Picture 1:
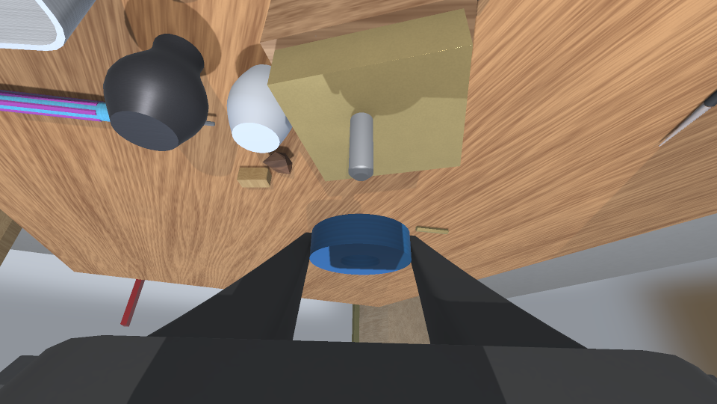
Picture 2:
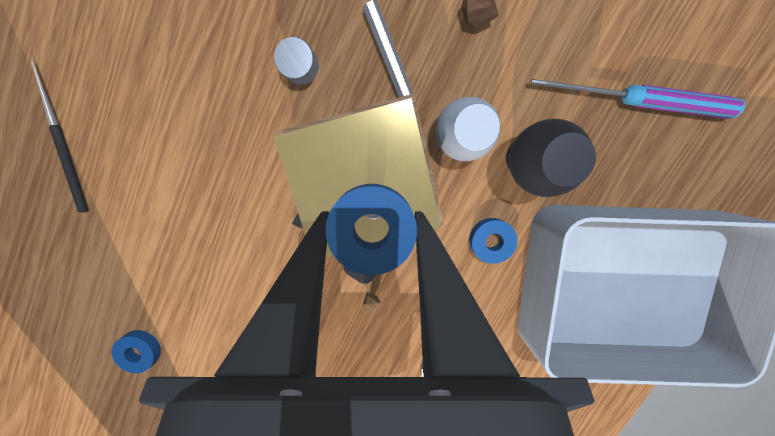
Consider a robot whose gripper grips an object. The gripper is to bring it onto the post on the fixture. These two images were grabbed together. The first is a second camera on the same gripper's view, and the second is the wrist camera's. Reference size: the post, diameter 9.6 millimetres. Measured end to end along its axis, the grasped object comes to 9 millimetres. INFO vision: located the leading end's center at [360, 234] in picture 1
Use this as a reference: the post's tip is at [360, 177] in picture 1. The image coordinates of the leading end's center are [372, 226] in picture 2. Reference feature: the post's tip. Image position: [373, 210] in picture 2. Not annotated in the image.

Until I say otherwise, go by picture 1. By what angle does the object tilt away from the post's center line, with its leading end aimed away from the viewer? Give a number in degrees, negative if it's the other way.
0
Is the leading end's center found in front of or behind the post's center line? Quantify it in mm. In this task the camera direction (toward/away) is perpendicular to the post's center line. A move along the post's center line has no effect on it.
in front, 1.7 mm
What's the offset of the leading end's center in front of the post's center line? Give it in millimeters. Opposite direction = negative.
1.7
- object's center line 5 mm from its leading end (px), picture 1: [360, 248]
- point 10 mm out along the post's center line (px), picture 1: [360, 200]
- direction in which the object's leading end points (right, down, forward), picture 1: [0.02, -0.88, 0.47]
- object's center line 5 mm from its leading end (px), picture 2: [371, 229]
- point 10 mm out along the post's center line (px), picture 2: [373, 214]
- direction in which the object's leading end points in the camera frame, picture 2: [0.00, -0.21, 0.98]
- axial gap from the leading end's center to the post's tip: 24.1 mm
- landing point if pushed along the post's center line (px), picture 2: [373, 213]
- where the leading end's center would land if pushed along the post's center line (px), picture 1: [361, 174]
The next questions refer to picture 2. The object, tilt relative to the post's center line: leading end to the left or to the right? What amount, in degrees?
0°
